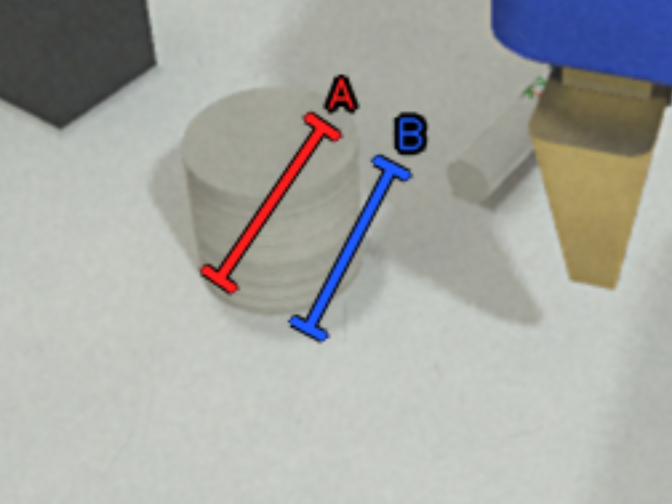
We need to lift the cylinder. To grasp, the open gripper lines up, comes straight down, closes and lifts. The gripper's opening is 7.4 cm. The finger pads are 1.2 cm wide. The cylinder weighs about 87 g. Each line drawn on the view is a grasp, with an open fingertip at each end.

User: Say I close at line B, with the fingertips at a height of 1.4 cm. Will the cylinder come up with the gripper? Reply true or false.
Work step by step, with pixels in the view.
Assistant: Open fingertips: (308, 328) and (391, 168)
Way in: clear.
The fingers overlap it by 3.3 cm from their tips.
They only catch its edge, so the first finger pushes it aside.
Answer: false
